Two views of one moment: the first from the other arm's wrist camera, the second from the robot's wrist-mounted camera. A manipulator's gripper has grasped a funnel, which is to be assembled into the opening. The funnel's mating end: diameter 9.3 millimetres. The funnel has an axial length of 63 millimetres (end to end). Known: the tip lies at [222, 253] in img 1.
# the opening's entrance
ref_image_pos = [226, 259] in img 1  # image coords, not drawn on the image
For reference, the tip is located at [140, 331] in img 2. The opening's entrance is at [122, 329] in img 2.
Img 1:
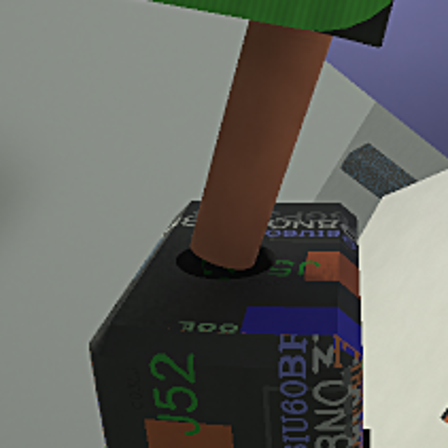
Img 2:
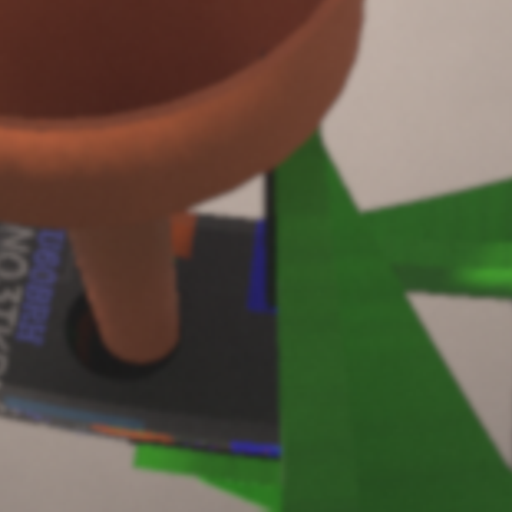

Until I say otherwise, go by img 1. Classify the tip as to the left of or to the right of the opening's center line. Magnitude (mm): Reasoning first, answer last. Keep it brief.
Tip at [222, 253], opening at [226, 259]
Gap along the axis ≈ 1.5 mm
Pushed straight in, it lands at [223, 265]
Its miss has a component of 3.6 px left
Scale that way ≈ 8.83 px/mm
Offset = 3.6 / 8.83 = 0.4 mm
Answer: left, 0.4 mm

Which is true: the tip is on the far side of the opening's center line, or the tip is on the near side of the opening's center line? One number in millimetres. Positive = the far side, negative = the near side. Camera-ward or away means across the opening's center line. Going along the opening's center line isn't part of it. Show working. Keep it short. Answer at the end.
Tip at [222, 253], opening at [226, 259]
Gap along the axis ≈ 1.5 mm
Pushed straight in, it lands at [223, 265]
Its miss has a component of 6.4 px to the near side
Scale that way ≈ 3.39 px/mm
Offset = 6.4 / 3.39 = 1.9 mm
Answer: -1.9

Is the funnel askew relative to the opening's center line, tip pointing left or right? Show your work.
Tip at [222, 253]
20 mm back along its center line: [272, 86]
If it were straight, that would be at [214, 78]
The difference has a component of 57.9 px right
At about 9.39 px/mm, that's 57.9 / 9.39 = 6.2 mm
Its tail end leans asin(6.2 / 20) = 18° that way, so its tip points left
Answer: left

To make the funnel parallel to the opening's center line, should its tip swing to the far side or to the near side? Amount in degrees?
0 degrees
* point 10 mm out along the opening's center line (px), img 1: [222, 177]
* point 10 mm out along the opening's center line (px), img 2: [112, 315]
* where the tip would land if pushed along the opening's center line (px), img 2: [141, 333]
